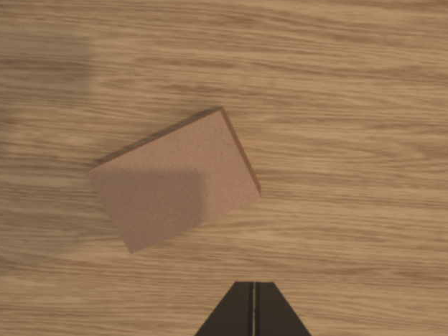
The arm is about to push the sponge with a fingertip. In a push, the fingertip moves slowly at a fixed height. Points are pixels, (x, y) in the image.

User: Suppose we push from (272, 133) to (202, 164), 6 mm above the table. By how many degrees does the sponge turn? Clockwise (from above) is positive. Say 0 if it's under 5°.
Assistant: 0
